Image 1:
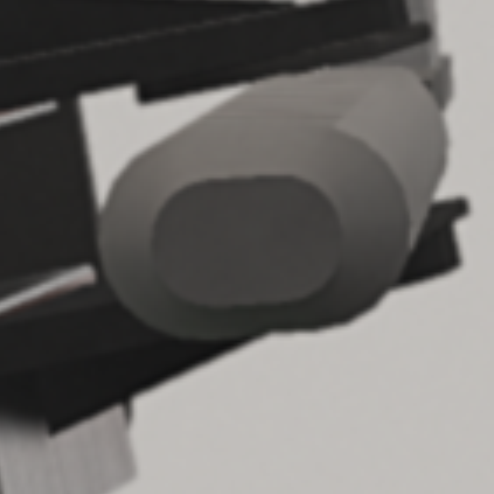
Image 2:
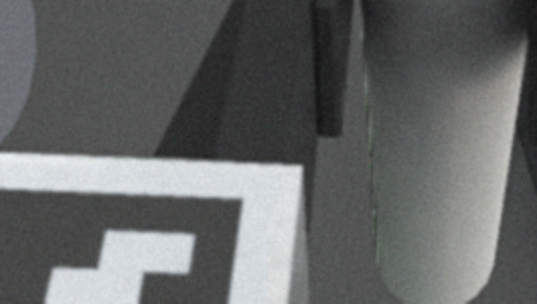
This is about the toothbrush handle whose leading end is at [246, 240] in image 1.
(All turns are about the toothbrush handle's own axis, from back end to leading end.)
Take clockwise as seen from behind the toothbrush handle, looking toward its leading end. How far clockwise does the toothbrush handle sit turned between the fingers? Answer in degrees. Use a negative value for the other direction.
-7.8
